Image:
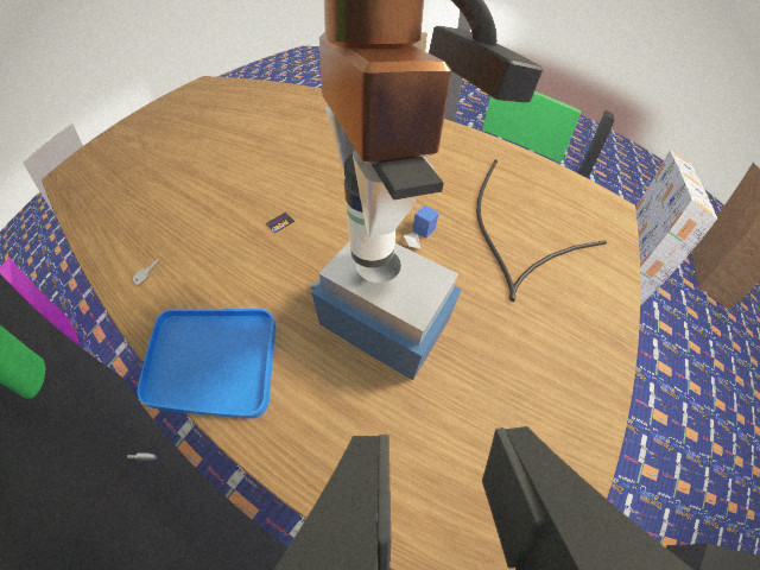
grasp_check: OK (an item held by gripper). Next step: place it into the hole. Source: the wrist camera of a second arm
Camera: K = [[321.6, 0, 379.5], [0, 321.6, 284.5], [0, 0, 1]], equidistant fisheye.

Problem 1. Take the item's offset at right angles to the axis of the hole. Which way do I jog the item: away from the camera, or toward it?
away
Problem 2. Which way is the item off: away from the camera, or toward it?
toward
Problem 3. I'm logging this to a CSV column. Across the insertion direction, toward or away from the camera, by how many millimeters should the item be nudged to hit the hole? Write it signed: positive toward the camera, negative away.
-1.9
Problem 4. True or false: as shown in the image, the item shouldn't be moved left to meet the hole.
True
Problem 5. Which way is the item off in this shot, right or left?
It's off to the left.
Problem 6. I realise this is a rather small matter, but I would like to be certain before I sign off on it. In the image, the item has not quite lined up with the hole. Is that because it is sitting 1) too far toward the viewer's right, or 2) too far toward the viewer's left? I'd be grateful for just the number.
2
